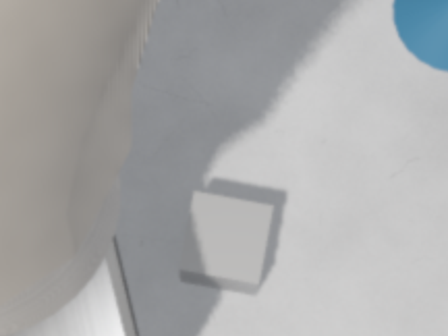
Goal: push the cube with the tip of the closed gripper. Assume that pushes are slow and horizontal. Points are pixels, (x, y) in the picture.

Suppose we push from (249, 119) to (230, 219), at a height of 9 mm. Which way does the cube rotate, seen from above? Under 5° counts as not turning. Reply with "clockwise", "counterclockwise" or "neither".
neither
